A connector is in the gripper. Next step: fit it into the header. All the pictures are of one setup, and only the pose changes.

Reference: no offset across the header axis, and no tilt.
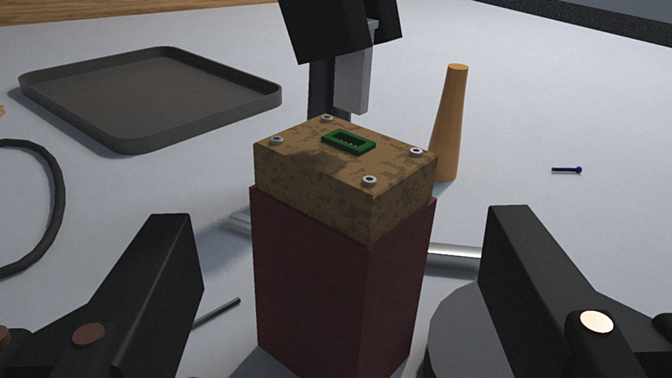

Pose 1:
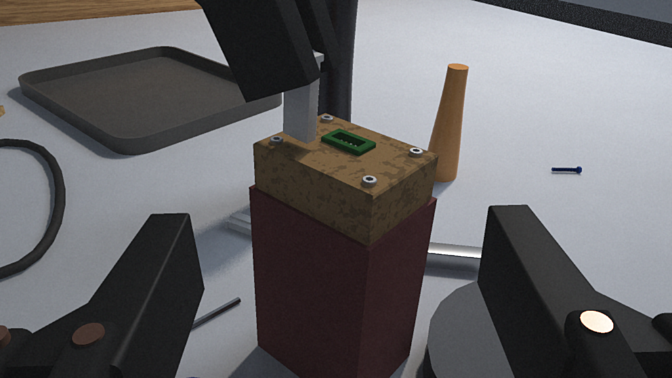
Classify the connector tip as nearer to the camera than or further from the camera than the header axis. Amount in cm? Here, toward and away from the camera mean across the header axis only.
nearer, 0.18 cm

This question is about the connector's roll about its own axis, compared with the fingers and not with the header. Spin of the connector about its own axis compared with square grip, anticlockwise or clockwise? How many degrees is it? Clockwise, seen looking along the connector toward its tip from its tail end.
clockwise, 16°

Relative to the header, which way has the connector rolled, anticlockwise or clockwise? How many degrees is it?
0°

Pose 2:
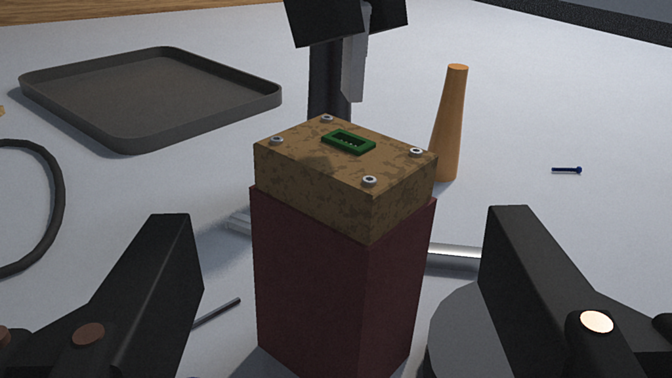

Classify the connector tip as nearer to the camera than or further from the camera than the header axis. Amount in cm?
0.00 cm

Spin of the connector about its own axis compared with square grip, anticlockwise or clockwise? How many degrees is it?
clockwise, 26°

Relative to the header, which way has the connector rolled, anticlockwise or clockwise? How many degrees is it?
clockwise, 37°

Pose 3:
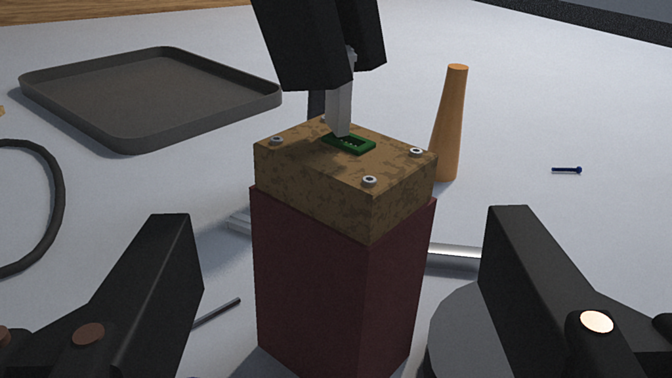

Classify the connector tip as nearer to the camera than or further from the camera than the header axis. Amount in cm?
further, 0.39 cm

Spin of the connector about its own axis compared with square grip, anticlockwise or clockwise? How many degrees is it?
clockwise, 26°

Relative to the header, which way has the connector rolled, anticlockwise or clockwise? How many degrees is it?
clockwise, 26°
